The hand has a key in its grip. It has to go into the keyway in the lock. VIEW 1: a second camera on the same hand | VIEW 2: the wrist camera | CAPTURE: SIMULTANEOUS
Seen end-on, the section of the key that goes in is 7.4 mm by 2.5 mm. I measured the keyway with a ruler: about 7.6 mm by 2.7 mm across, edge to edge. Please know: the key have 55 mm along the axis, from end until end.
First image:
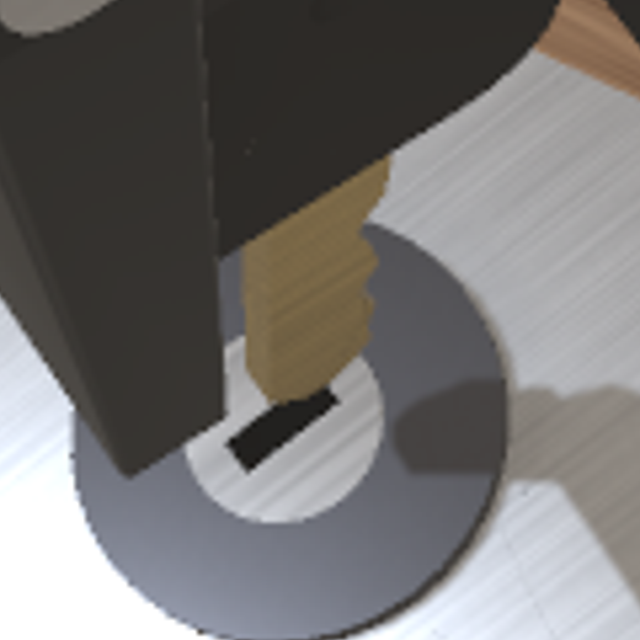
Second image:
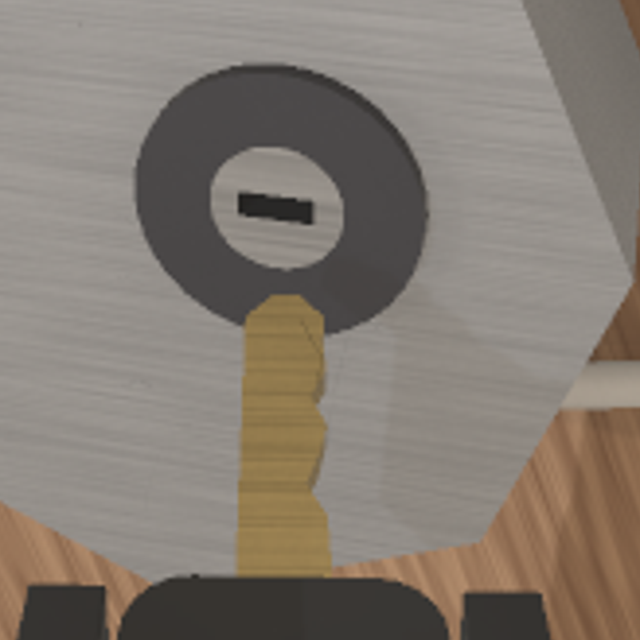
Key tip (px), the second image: [286, 304]
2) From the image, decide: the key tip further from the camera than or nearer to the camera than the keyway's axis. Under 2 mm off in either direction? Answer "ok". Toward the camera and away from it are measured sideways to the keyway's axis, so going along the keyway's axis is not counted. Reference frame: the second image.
ok
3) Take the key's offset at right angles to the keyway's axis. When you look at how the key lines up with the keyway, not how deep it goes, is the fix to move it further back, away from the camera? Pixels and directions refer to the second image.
No
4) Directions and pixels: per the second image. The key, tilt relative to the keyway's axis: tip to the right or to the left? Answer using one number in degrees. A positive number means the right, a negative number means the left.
-14
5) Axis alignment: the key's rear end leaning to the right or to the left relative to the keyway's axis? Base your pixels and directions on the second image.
Right
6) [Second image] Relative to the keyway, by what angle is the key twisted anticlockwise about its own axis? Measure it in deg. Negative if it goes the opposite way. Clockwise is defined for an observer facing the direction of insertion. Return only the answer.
-1
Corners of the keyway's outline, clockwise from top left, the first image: [224, 443], [317, 371], [340, 402], [247, 474]
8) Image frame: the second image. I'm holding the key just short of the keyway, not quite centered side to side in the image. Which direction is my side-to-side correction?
Leftward.
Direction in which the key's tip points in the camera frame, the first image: [0.00, 0.23, 0.97]
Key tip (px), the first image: [309, 371]
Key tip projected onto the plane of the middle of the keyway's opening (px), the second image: [311, 238]
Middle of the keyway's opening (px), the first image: [282, 422]
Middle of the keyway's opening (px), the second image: [276, 208]
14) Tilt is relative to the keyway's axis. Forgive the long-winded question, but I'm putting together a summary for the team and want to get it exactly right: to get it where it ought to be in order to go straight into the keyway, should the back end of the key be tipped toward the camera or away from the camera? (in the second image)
Toward
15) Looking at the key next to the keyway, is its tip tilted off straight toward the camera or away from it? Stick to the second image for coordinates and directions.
Its tip is tilted off toward the camera.
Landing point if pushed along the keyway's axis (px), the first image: [350, 422]
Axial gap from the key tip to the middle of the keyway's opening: 11.0 mm
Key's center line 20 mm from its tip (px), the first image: [314, 244]
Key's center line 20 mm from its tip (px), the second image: [285, 478]
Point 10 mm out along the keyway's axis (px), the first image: [241, 376]
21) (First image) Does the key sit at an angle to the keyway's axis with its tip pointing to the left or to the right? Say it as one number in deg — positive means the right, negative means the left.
-15
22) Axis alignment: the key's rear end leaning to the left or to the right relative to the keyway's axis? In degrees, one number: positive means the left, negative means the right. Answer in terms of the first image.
-15
